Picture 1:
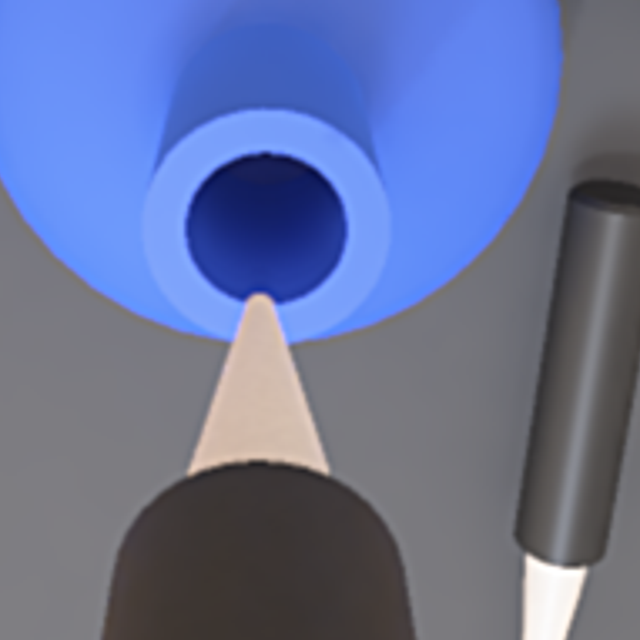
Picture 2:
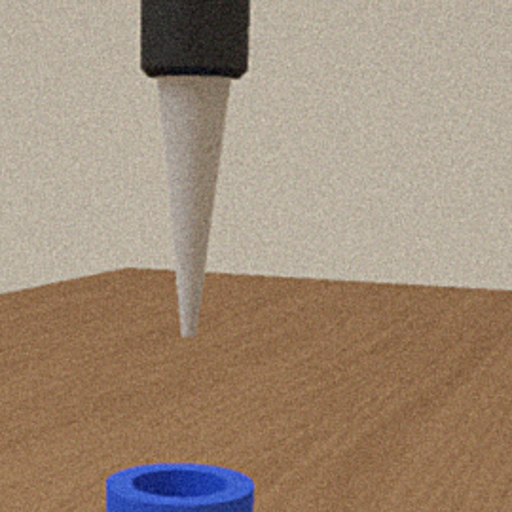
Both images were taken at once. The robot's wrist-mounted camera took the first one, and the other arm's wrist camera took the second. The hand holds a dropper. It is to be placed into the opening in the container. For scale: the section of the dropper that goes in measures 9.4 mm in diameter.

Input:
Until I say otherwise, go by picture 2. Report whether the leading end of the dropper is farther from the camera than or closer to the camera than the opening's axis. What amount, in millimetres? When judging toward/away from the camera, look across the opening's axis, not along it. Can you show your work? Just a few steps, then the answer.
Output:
Picture 2: leading end at x=188, y=335, opening at x=180, y=482
Picture 1: leading end at x=259, y=307, opening at x=266, y=229
Let g be the gap along the axis, d the offset away from picture 2's camera, and s the offset to the right in picture 2
s ≈ 0.8 mm
In picture 2 it looks 19.6 mm out along the axis: 0.96 g + 0.28 d = 19.6
In picture 1 it looks 5.2 mm out along the axis: 0.34 g - 0.65 d - 0.68 s = 5.2
Solving: g = 20.0 mm, d = 1.6 mm
So: 1.6 mm farther
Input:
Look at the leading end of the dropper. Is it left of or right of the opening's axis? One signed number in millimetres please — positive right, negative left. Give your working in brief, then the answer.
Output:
Leading end at x=188, y=335, opening at x=180, y=482
Gap along the axis ≈ 20.0 mm
Pushed straight in, it lands at x=186, y=480
Its miss has a component of 6.2 px right
Scale that way ≈ 7.31 px/mm
Offset = 6.2 / 7.31 = 0.8 mm
So: 0.8
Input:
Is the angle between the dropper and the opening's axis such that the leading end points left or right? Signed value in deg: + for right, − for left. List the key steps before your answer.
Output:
Leading end at x=188, y=335
30 mm back along its center line: x=193, y=99
If it were straight, that would be at x=193, y=99
The difference has a component of 0.4 px right
At about 7.93 px/mm, that's 0.4 / 7.93 = 0.1 mm
Its rear end leans asin(0.1 / 30) = 0° that way
So: 0
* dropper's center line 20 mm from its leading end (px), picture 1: x=259, y=449
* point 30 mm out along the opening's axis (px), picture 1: x=265, y=394
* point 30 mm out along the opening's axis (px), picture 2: x=183, y=260
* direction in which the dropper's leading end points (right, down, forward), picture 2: [-0.02, 0.96, 0.26]
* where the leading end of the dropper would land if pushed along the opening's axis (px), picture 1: x=260, y=211
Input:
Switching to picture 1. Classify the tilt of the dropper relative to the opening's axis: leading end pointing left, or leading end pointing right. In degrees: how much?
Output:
0°
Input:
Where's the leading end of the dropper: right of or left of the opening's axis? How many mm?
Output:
0.4 mm left
